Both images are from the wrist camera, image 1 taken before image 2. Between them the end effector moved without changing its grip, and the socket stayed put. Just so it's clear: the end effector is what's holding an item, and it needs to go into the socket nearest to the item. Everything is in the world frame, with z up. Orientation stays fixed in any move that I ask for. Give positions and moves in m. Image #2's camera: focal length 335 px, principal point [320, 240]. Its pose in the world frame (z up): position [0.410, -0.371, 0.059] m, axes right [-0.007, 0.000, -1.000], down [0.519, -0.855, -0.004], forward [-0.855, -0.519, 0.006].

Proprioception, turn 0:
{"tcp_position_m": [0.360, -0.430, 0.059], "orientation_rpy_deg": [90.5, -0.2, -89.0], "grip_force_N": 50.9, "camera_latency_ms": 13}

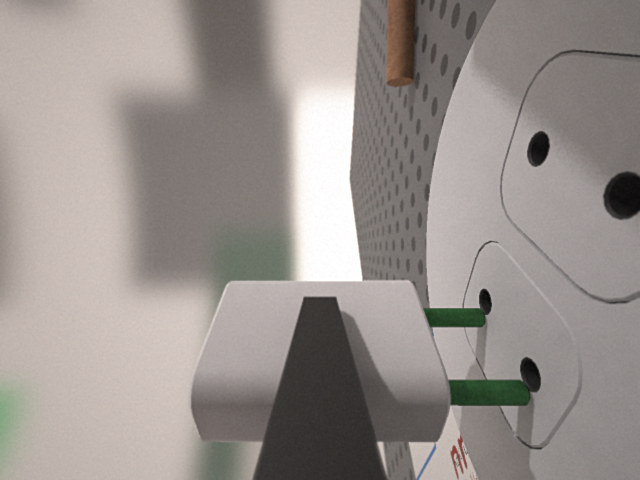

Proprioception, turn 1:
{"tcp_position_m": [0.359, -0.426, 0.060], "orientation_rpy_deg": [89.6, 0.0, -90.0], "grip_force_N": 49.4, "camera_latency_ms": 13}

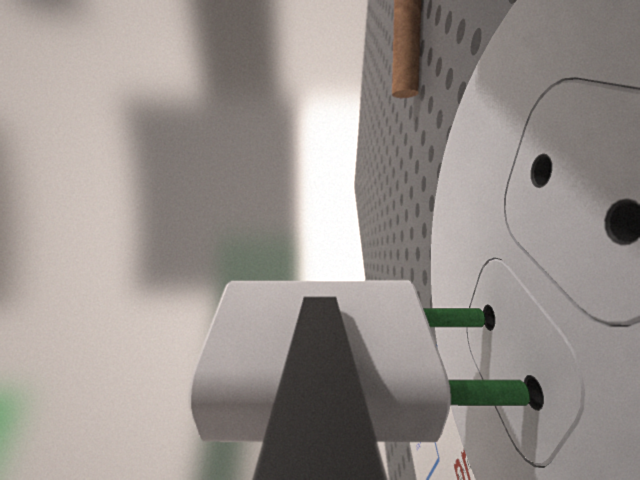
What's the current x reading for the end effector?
0.359
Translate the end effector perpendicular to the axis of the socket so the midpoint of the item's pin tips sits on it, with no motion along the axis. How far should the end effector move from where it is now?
[0.000, 0.000, 0.000]
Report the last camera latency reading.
13 ms
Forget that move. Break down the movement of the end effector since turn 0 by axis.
[-0.001, 0.004, 0.001]
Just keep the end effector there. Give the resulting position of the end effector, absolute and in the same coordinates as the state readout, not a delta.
[0.359, -0.426, 0.060]
